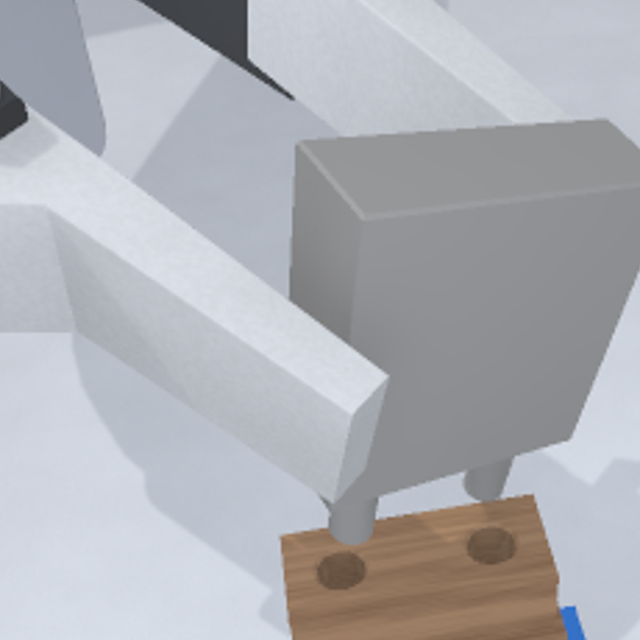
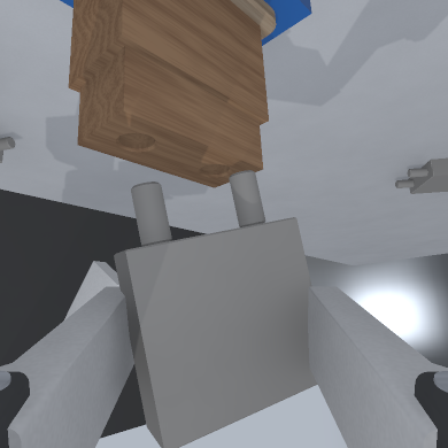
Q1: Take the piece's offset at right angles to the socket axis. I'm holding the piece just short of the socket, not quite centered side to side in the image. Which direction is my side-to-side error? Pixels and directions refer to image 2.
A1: Rightward.
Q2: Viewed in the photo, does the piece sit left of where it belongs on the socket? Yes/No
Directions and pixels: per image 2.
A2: No
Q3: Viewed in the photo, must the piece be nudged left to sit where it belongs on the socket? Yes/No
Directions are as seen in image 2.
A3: Yes
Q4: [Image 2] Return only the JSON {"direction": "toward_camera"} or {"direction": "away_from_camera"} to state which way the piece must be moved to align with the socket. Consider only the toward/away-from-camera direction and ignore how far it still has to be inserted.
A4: {"direction": "away_from_camera"}
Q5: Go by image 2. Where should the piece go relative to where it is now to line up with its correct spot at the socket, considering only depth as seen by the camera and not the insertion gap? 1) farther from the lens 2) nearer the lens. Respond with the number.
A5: 1
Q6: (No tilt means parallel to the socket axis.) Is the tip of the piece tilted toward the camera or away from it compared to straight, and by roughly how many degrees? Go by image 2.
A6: Toward the camera, 11°
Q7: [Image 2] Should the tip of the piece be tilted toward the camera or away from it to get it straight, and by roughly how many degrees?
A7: Away from the camera, 11°
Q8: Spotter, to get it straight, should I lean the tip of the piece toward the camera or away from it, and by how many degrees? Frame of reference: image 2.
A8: Away from the camera, 11°
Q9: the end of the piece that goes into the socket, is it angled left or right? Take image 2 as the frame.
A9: left
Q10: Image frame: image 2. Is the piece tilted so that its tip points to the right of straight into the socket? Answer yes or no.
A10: no
